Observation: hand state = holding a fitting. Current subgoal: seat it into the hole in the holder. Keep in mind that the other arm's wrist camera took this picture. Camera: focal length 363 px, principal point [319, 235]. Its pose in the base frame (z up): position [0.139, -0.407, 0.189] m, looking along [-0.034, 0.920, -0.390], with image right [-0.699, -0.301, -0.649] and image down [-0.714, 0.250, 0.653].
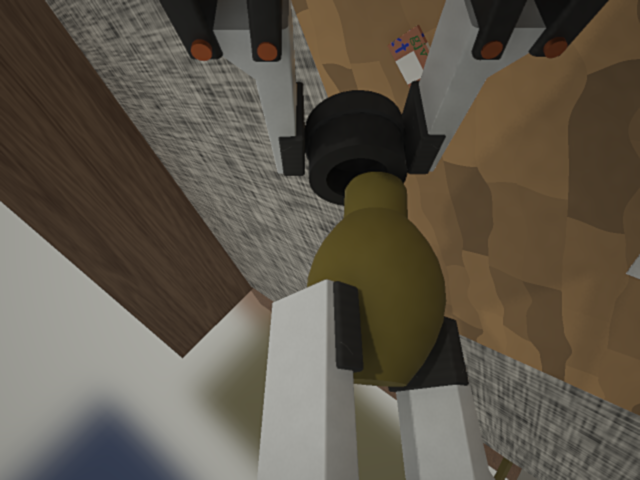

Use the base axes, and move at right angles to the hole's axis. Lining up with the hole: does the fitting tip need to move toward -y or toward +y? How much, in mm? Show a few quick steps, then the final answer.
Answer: Move to the right ≈ -6.1 mm, along [-0.61, -0.45, -0.65]
Move further from the camera ≈ -5.0 mm, along [-0.49, 0.86, -0.14]
y: -6.1 × -0.45 + -5.0 × 0.86 = -1.6 mm
=> -y, 1.6 mm
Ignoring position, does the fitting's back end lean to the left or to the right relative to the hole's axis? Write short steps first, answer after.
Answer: Leading end at [375, 188]
50 mm back along its center line: [373, 328]
If it were straight, that would be at [391, 326]
The difference has a component of 17.7 px to the left
At about 3.42 px/mm, that's 17.7 / 3.42 = 5.2 mm
Its back end leans asin(5.2 / 50) = 6° that way, so its leading end points to the right
=> left
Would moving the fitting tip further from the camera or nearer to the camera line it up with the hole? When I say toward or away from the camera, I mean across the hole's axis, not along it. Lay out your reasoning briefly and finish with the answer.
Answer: Leading end at [375, 188], hole at [357, 179]
Gap along the axis ≈ 1.2 mm
Pushed straight in, it lands at [375, 185]
Its miss has a component of 8.6 px further from the camera
Scale that way ≈ 1.7 px/mm
Offset = 8.6 / 1.7 = 5.1 mm
=> nearer
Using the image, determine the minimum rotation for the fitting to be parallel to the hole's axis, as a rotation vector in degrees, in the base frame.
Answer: [4, -4, 2]
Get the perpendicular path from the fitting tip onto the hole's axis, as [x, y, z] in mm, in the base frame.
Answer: [6.2, -1.6, 4.6]
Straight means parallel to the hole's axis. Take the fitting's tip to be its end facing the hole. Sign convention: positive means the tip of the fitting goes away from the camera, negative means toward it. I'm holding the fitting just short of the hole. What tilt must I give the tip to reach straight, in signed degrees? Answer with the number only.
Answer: 2
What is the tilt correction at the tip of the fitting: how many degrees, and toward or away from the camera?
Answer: 2° away from the camera
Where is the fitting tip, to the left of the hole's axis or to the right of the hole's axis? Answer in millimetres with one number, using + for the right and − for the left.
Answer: 6.1
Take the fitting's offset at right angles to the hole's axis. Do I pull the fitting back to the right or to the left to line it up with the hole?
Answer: left
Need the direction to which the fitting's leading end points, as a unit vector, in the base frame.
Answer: [0.57, 0.16, -0.81]
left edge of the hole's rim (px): [326, 182]
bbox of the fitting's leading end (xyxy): [348, 172, 403, 202]
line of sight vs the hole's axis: 53°
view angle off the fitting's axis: 56°
